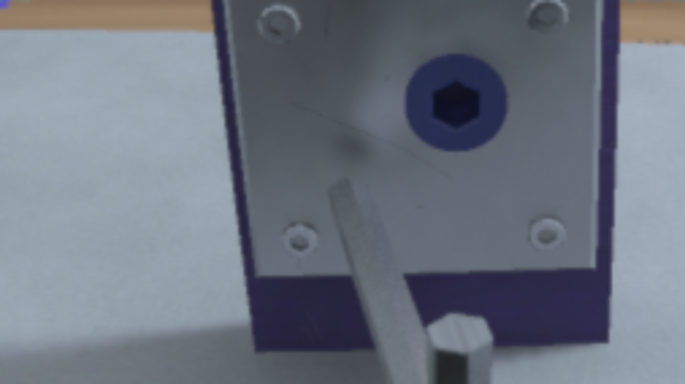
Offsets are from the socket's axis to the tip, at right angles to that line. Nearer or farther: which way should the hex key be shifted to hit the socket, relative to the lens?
Nearer
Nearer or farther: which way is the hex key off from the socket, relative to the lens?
Farther
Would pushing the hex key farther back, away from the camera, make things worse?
Yes
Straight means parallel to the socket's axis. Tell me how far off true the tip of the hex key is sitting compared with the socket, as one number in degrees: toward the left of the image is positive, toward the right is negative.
14°
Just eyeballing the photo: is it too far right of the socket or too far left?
It's too far left.
